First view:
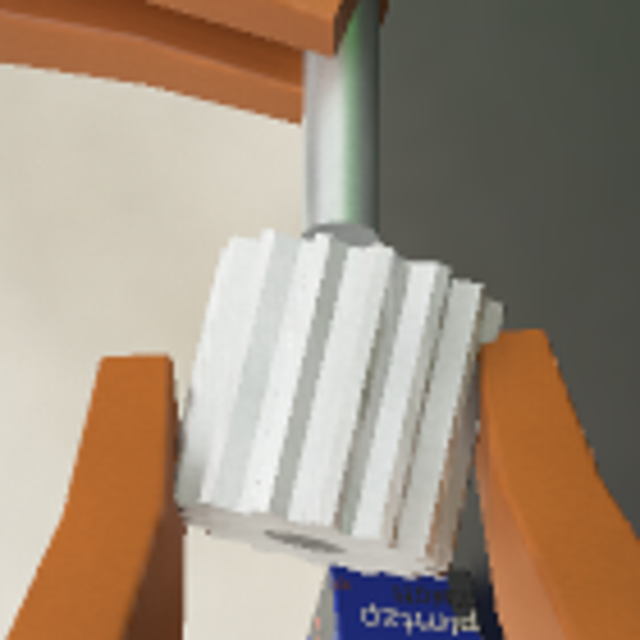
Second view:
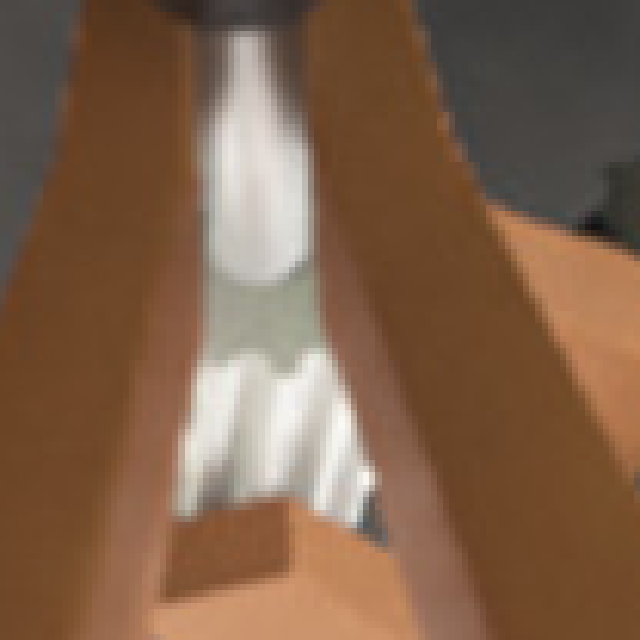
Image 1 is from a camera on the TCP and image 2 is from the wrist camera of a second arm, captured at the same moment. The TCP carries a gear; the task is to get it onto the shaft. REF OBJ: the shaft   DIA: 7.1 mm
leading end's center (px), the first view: (363, 283)
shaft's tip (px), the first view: (339, 240)
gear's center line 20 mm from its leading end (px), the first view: (314, 498)
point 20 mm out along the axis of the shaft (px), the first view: (338, 444)
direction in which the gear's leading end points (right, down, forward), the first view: [0.21, -0.96, 0.21]
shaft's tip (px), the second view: (258, 240)
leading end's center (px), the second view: (264, 245)
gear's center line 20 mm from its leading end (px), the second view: (227, 411)
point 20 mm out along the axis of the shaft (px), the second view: (265, 363)
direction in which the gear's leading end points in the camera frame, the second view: [0.14, -0.71, -0.69]
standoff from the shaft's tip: 5 mm
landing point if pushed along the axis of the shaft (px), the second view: (263, 215)
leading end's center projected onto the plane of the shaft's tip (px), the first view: (363, 238)

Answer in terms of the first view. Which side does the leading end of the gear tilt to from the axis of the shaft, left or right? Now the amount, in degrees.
right, 12°

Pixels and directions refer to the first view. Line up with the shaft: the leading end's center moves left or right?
left

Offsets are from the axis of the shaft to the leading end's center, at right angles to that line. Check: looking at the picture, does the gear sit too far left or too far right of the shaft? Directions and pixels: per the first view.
Too far right

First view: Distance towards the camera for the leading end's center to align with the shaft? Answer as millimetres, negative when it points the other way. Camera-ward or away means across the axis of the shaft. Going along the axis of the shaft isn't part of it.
0

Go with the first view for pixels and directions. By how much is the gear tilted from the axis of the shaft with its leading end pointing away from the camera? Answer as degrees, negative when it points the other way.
-11

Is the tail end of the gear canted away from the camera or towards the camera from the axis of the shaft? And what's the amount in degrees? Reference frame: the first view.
away, 11°
